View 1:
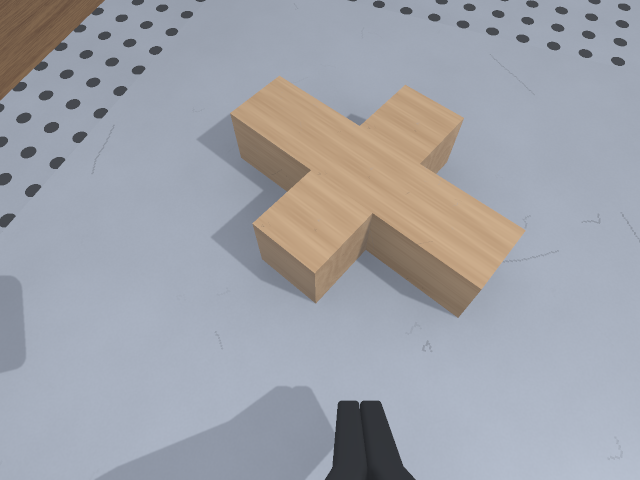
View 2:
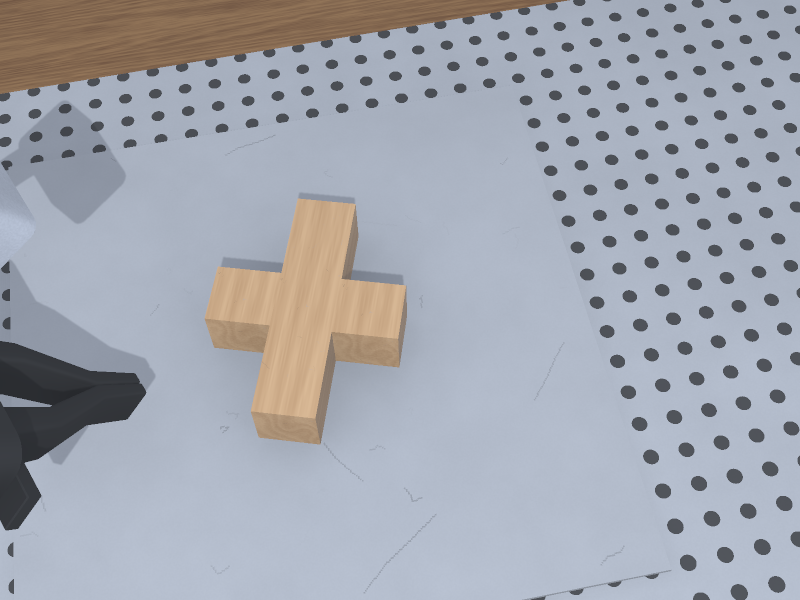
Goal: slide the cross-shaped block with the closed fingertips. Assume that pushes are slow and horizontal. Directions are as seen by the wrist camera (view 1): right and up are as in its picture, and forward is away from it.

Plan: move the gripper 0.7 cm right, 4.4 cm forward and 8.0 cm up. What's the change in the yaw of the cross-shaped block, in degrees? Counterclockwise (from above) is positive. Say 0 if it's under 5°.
0
